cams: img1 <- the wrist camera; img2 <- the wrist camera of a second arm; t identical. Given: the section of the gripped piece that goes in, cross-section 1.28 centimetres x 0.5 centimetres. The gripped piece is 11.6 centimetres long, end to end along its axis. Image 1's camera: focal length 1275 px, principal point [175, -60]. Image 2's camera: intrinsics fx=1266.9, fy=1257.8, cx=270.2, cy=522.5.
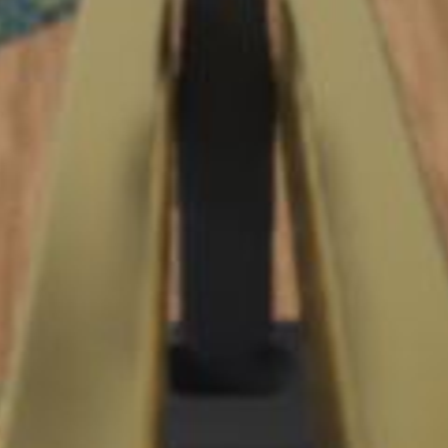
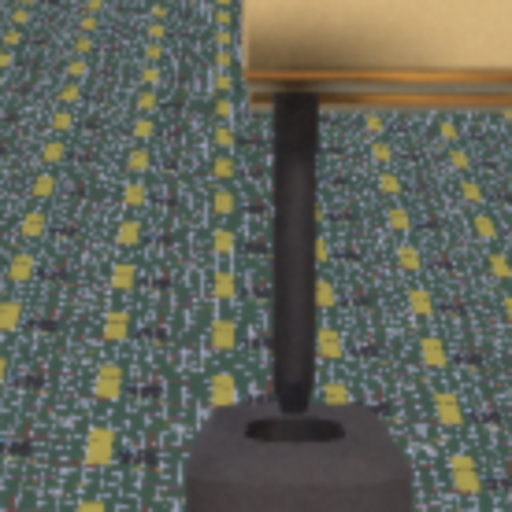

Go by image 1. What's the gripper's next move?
It's lined up and straight, so guide it straight in.
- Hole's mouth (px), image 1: [226, 367]
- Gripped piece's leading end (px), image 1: [226, 352]
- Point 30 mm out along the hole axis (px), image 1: [225, 180]
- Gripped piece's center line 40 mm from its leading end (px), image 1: [225, 94]
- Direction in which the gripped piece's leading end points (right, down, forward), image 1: [0.02, 0.92, 0.38]
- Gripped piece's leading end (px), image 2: [292, 409]
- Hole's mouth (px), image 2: [294, 429]
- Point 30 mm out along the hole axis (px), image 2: [296, 167]
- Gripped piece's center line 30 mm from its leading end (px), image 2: [294, 145]
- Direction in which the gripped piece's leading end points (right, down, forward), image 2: [0.00, 0.97, 0.23]
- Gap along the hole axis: 2.4 mm
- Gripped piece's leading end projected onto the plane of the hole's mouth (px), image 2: [292, 429]
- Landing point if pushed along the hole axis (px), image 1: [226, 366]
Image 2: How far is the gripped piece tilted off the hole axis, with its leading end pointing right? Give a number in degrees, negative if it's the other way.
-0.1
